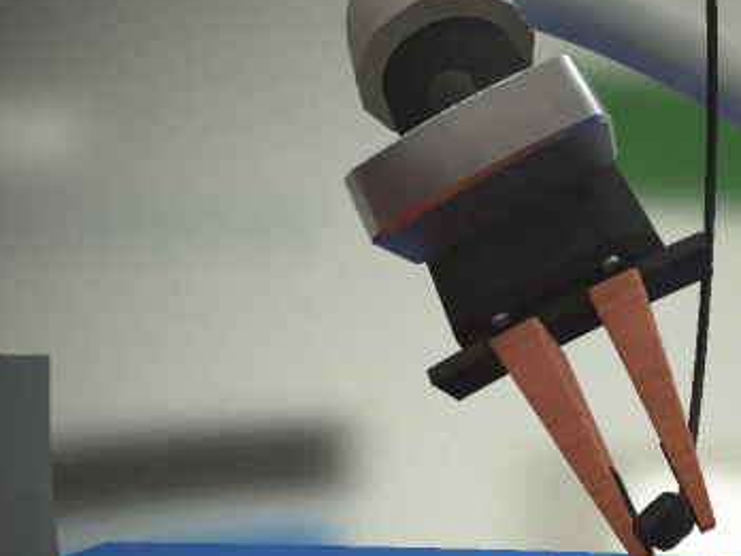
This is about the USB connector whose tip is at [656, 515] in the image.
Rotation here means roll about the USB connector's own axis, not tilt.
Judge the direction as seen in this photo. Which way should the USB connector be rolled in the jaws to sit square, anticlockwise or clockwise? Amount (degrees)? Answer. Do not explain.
18 degrees clockwise
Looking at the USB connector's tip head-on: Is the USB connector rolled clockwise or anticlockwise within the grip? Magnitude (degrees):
18 degrees anticlockwise
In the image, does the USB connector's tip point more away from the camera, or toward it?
Toward
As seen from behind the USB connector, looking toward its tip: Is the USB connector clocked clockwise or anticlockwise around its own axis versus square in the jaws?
Clockwise
